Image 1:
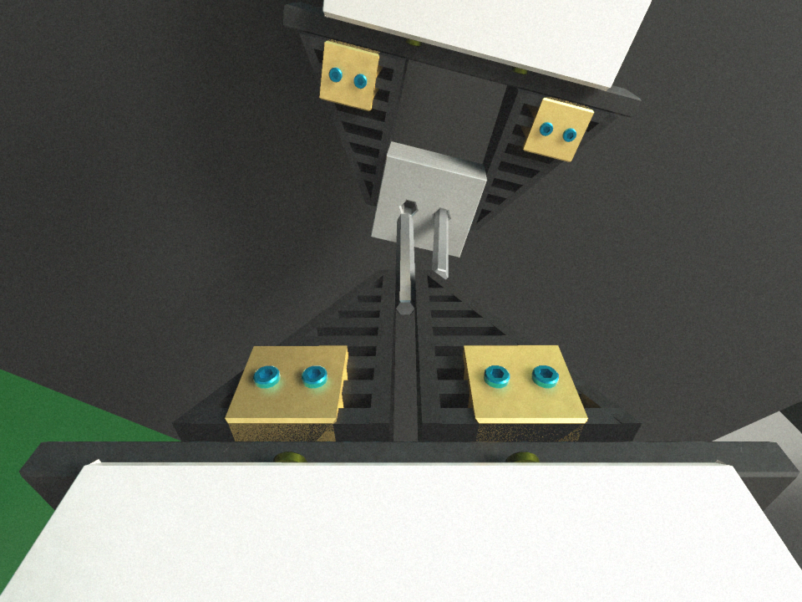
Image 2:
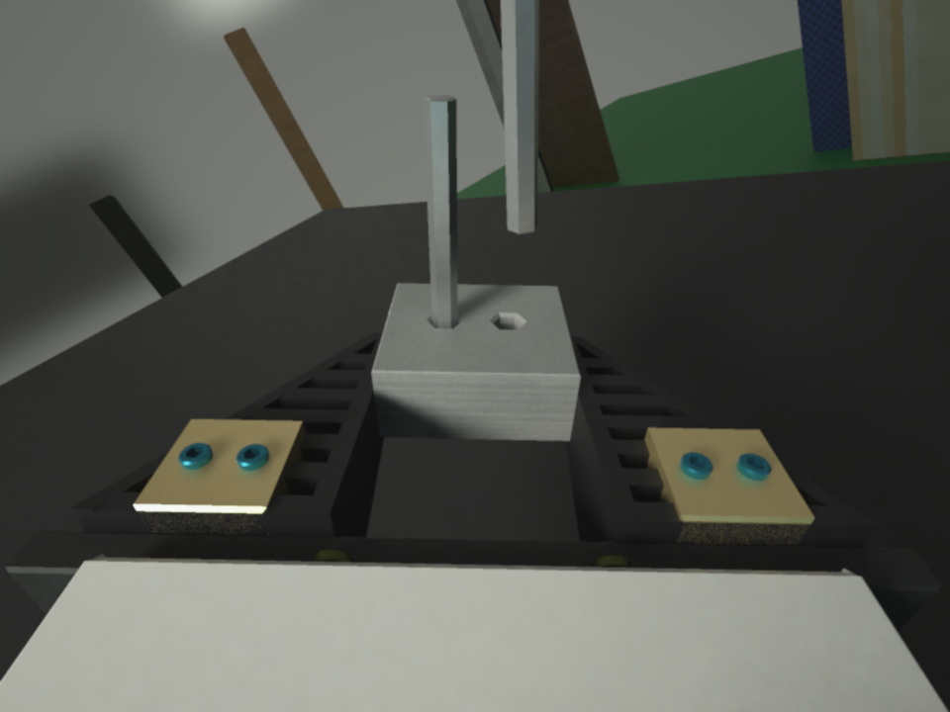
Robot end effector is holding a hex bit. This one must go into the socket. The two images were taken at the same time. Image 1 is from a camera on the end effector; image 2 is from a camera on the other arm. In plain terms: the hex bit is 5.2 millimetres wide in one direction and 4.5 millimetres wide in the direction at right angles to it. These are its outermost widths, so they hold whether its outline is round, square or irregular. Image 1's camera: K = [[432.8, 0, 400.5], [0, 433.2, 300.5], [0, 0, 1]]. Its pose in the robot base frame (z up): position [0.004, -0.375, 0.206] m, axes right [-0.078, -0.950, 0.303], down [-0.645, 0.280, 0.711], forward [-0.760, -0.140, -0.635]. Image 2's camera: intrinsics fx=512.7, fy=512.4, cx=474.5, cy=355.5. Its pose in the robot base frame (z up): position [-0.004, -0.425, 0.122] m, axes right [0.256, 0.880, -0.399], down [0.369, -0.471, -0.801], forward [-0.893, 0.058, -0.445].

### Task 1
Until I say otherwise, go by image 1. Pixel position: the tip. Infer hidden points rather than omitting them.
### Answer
[405, 219]
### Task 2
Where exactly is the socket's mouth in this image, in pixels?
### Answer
[408, 208]
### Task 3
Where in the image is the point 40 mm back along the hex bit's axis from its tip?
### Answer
[405, 291]
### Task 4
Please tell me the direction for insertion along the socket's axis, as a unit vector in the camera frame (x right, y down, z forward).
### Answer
[0.09, -0.60, 0.80]
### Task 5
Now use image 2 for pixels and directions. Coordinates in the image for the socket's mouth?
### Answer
[508, 321]
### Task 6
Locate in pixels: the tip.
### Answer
[522, 229]
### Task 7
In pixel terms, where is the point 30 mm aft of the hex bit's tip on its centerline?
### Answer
[520, 14]
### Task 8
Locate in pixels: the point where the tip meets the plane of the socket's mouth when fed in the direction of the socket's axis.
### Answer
[514, 338]
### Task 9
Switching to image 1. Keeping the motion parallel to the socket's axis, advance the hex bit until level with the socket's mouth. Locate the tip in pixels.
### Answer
[409, 192]
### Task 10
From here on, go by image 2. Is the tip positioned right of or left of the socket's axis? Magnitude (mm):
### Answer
right, 1.5 mm
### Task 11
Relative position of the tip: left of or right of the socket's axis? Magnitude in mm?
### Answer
right, 1.5 mm
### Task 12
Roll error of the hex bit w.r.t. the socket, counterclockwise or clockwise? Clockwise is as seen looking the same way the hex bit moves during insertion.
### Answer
counterclockwise
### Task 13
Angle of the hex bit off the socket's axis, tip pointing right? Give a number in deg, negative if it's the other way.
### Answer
4
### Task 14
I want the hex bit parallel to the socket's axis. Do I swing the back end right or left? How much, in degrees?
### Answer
right, 4°
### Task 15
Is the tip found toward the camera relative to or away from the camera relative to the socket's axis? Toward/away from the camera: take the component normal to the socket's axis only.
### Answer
toward
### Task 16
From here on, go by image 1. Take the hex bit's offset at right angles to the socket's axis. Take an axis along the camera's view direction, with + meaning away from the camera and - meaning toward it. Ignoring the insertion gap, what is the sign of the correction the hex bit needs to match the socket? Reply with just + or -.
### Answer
+
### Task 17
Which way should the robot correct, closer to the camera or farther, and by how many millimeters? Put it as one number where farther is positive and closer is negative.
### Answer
+6.3 mm
